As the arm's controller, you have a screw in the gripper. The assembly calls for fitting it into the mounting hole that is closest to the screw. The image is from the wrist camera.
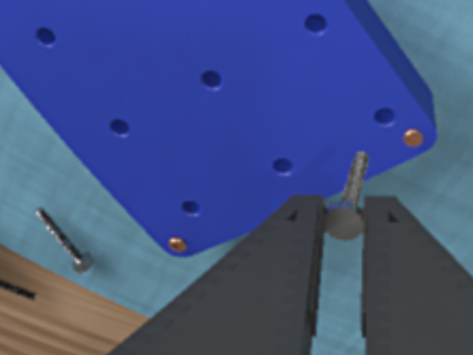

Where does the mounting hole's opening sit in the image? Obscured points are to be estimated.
(385, 117)
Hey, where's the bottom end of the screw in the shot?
(361, 157)
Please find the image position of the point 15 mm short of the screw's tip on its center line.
(350, 199)
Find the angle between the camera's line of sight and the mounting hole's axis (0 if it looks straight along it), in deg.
34
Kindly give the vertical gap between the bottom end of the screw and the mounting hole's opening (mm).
25
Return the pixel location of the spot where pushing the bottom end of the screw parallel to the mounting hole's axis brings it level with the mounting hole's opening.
(363, 88)
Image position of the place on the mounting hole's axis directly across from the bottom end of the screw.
(385, 188)
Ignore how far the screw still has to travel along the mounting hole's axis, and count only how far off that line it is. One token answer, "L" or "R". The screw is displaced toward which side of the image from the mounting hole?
L
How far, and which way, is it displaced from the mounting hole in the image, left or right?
5 mm left
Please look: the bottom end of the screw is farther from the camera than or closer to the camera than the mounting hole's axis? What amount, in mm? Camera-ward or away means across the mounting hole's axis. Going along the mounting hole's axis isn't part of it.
8 mm closer
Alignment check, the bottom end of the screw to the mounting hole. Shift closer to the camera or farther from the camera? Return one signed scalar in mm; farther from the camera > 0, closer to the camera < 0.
8
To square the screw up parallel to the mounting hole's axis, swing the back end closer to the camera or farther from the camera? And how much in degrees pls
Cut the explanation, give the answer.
6 deg farther
